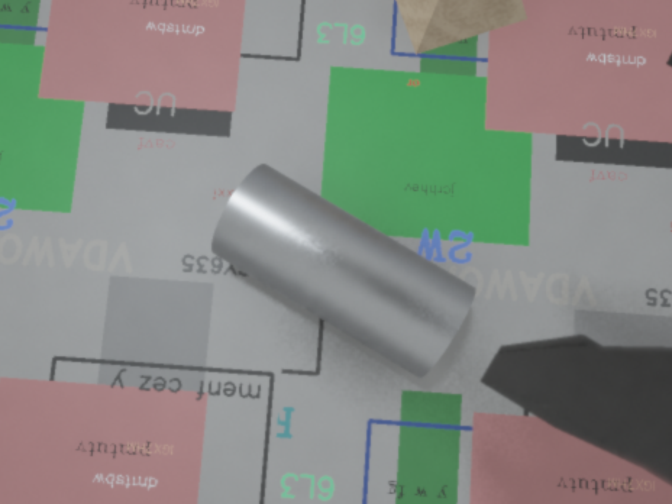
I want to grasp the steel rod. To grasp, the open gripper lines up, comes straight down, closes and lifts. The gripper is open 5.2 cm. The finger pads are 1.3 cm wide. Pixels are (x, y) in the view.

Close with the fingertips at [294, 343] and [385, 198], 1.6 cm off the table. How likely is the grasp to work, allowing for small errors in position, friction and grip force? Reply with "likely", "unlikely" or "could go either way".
likely
